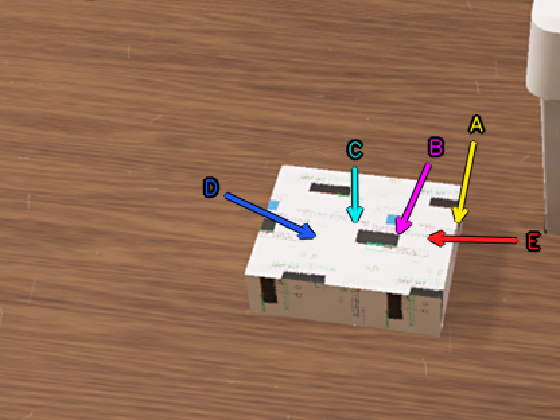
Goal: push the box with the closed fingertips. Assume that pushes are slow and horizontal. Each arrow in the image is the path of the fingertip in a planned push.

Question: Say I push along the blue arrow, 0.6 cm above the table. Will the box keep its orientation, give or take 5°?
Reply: Yes
